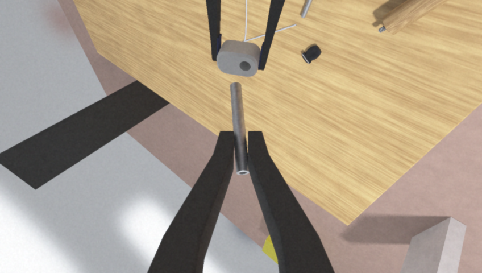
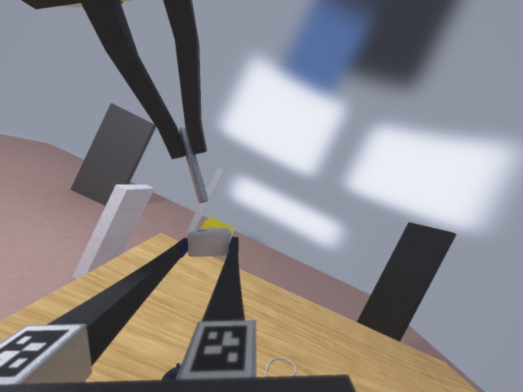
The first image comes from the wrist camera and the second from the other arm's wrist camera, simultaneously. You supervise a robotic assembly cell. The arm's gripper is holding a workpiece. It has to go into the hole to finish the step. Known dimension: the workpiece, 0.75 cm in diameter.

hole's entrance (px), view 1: (245,66)
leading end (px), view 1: (235,85)
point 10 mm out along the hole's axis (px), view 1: (242,75)
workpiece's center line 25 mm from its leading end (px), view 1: (238,118)
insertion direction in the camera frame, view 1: [0.22, -0.79, 0.57]
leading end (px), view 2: (203,201)
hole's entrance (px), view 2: (201,230)
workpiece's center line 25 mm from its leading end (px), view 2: (194,170)
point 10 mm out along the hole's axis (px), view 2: (201,216)
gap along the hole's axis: 20.9 mm
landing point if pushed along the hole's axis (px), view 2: (204,230)
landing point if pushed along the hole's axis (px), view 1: (242,66)

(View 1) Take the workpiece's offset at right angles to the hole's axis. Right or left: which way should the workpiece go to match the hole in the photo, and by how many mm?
Right, 1.9 mm

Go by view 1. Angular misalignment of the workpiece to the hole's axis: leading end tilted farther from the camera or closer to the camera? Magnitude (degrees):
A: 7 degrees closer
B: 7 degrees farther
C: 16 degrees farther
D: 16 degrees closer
A

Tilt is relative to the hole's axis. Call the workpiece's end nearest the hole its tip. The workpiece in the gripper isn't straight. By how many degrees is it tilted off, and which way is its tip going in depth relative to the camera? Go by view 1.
7°, tip toward the camera

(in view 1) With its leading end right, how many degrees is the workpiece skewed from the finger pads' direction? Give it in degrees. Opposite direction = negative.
-4

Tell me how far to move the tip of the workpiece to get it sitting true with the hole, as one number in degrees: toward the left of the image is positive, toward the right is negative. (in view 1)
-19°

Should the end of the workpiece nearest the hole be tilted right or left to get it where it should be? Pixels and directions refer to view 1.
right

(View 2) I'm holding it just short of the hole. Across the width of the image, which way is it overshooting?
To the right.
